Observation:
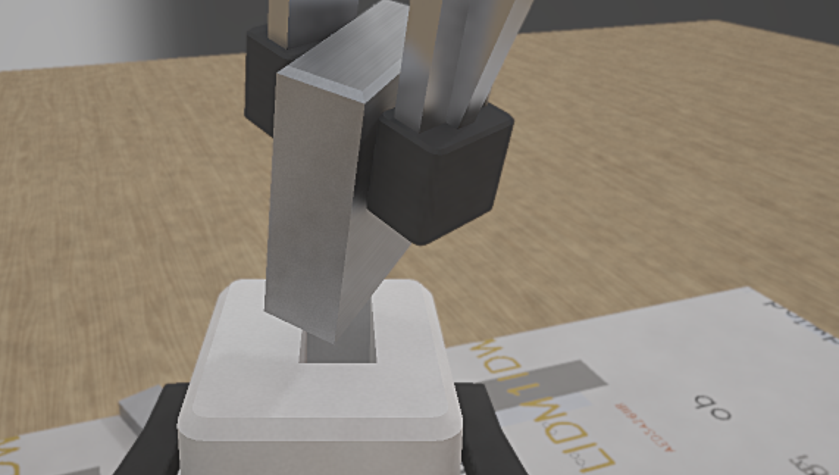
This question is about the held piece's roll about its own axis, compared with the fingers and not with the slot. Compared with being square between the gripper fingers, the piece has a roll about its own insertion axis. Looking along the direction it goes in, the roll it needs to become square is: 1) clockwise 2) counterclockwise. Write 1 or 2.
1
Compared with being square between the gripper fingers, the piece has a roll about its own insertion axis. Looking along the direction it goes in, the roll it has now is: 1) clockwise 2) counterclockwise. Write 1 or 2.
2
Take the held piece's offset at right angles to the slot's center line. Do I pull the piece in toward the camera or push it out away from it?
Push it out away from the camera, 11 mm.
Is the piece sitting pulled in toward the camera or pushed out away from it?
Pulled in toward the camera, 11 mm.
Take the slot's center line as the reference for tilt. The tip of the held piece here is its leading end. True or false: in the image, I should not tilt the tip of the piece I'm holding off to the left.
True
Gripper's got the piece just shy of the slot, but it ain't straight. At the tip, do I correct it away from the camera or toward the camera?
Toward
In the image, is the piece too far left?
No
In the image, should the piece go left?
Yes
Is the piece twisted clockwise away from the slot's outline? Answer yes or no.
Yes
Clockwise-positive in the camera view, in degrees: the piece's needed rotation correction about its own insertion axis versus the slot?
-28°
